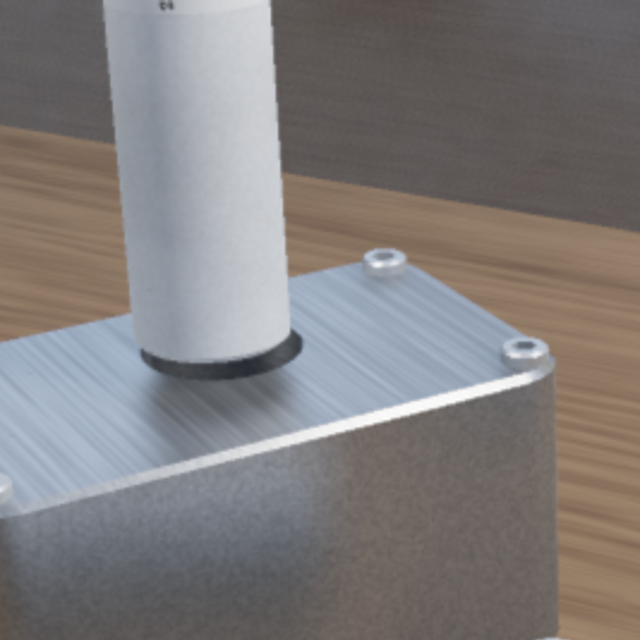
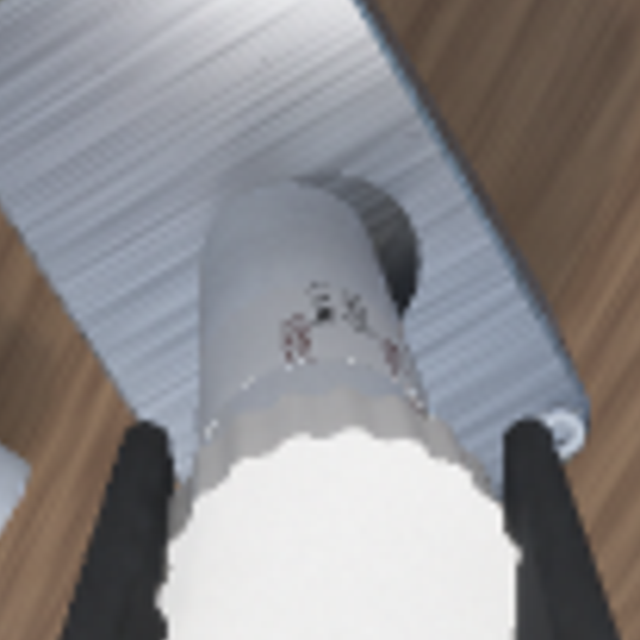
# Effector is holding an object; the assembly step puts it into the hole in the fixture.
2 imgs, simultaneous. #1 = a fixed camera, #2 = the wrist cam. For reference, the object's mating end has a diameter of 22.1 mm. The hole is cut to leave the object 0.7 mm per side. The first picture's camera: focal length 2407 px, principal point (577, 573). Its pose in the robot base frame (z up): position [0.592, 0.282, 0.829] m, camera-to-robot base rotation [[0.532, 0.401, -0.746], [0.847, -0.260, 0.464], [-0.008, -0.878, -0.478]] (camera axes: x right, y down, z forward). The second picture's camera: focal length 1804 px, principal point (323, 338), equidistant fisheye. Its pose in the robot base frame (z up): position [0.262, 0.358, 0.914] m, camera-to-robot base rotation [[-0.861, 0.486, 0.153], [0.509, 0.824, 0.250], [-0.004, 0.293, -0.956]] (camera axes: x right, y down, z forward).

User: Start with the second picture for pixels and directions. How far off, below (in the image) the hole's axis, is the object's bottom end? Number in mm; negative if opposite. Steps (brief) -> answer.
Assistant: Tip at (287, 267), hole at (329, 263)
Gap along the axis ≈ 3.6 mm
Pushed straight in, it lands at (287, 260)
Its miss has a component of 3.6 px toward the top of the picture
Scale that way ≈ 7.64 px/mm
Offset = 3.6 / 7.64 = 0.5 mm
Answer: -0.5
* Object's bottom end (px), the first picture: (213, 339)
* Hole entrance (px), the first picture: (222, 347)
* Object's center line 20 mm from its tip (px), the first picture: (202, 202)
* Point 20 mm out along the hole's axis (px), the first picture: (211, 216)
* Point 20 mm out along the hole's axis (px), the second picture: (329, 307)
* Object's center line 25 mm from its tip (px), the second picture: (296, 324)
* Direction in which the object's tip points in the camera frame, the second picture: [-0.06, -0.29, 0.95]
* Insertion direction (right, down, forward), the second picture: [0.00, -0.29, 0.96]
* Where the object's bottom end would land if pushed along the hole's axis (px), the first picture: (215, 362)
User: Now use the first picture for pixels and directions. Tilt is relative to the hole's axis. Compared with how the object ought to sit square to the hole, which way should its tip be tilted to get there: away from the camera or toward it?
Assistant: Away from the camera
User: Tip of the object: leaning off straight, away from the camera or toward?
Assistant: Toward
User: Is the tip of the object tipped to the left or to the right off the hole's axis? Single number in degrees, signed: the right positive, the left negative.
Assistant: -1
